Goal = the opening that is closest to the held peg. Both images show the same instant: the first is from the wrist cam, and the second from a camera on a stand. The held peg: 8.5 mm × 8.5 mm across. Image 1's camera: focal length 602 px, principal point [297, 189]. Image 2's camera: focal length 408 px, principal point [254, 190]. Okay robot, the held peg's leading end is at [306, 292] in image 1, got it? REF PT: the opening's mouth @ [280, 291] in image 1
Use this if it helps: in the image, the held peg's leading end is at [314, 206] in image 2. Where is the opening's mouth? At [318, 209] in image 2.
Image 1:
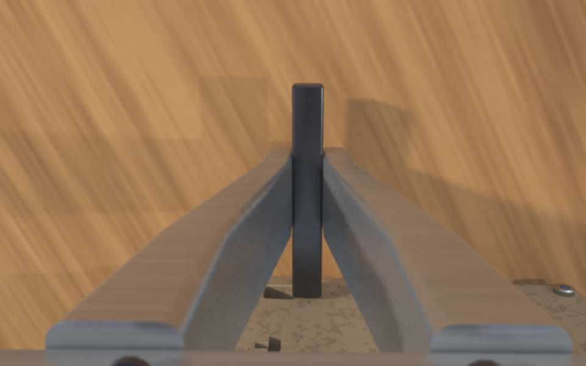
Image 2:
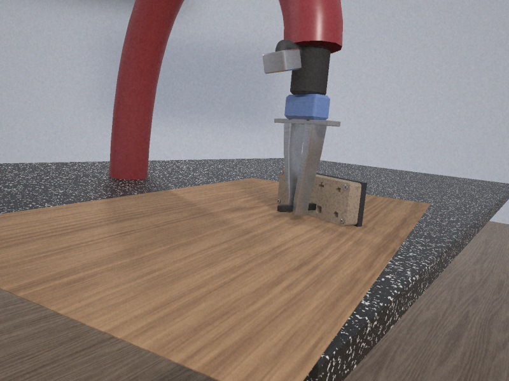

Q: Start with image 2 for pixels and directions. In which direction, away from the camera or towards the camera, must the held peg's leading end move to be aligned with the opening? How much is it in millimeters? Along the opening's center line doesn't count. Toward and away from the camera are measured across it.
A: 7.2 mm towards
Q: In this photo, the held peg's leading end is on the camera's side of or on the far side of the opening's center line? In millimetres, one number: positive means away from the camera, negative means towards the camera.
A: 7.2
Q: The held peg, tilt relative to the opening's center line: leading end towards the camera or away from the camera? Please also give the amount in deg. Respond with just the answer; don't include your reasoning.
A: 1 degree away
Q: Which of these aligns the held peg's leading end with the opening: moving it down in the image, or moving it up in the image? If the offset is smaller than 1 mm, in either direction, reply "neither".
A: Down
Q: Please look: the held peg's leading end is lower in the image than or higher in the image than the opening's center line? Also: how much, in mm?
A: 4.4 mm higher
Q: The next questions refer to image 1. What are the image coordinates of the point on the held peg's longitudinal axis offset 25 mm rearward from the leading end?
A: [307, 211]
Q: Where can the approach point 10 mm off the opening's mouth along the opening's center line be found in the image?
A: [280, 260]
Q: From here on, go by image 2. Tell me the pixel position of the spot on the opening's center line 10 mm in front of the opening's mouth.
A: [313, 209]
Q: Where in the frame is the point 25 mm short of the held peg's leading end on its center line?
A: [300, 207]
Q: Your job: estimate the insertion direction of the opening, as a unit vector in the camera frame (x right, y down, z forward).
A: [0.83, -0.02, 0.55]
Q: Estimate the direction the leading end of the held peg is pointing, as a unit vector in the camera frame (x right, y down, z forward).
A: [0.82, -0.02, 0.58]
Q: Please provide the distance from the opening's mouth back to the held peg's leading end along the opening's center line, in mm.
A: 1.1
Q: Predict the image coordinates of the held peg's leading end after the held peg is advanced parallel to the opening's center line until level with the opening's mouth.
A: [314, 206]
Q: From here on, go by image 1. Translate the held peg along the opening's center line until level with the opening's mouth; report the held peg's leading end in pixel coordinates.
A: [306, 296]
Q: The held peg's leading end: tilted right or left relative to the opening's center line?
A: Right
